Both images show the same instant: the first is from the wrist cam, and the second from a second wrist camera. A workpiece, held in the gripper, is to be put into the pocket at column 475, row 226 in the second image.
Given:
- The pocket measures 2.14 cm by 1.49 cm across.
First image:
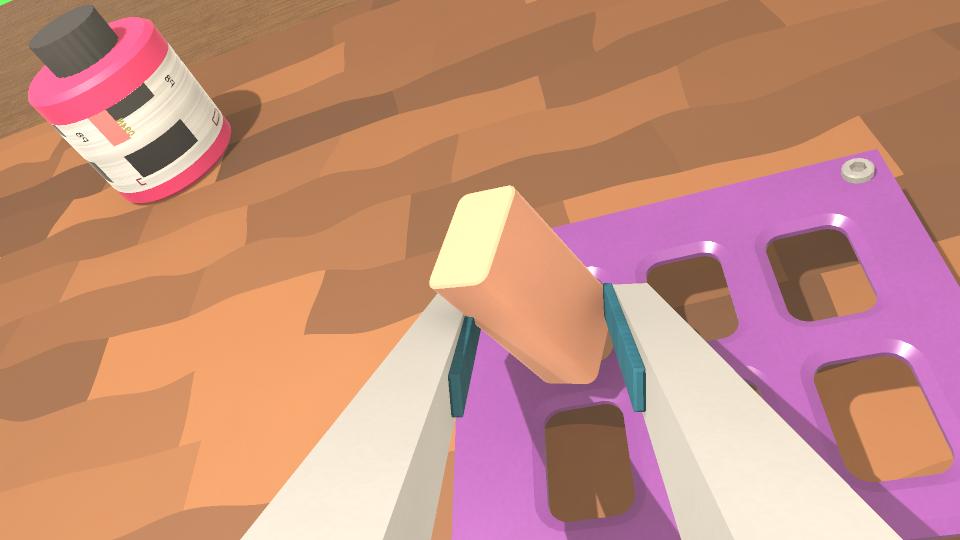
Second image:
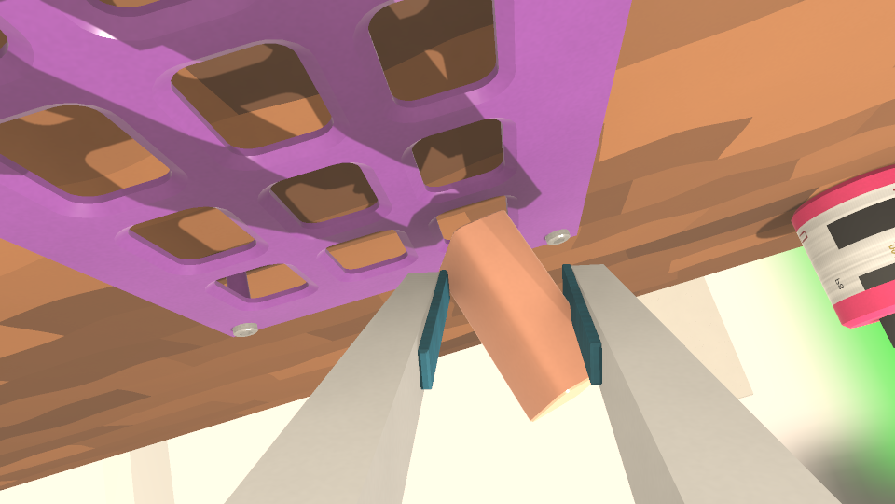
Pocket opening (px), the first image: (571, 318)
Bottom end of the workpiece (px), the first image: (579, 338)
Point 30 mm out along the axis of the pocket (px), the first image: (528, 217)
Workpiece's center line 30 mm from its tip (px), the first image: (486, 250)
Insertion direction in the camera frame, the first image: [0.34, 0.63, 0.70]
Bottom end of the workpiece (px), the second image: (469, 242)
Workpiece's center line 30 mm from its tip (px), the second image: (557, 375)
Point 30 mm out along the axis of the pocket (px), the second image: (517, 363)
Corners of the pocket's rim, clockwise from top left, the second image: (435, 218), (508, 196), (510, 233), (447, 251)
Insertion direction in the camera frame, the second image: [-0.26, -0.91, 0.33]
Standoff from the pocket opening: 7 mm
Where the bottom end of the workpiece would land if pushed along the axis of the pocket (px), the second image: (460, 212)
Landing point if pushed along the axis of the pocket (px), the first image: (587, 358)

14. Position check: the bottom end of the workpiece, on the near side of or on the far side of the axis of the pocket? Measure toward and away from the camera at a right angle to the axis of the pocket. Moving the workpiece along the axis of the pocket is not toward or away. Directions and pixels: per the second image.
Near side

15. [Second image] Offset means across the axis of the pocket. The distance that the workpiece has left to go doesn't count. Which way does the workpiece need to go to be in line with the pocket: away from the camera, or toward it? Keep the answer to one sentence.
It needs to go away from the camera.

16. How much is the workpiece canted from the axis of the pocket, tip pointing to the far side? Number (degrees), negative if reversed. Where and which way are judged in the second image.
1.0

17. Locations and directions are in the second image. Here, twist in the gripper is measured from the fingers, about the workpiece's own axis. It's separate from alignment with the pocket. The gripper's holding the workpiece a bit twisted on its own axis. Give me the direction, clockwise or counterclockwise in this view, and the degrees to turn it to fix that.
Counterclockwise, 19.0°

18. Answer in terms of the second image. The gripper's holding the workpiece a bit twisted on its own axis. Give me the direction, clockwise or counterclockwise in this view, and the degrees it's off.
Clockwise, 19.0°

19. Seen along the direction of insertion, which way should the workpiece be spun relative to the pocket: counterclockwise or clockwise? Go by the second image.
It should be spun counterclockwise.

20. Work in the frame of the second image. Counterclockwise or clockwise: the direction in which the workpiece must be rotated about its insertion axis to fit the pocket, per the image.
counterclockwise

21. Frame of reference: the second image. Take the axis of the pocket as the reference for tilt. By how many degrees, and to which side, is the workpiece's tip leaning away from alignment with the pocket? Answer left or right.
15.5 degrees, left

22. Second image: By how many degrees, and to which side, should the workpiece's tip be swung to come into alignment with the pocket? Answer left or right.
15.5 degrees, right

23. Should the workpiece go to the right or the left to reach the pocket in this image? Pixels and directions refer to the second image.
The right

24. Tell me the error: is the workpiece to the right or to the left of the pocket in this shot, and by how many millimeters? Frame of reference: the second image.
To the left, 2 millimeters
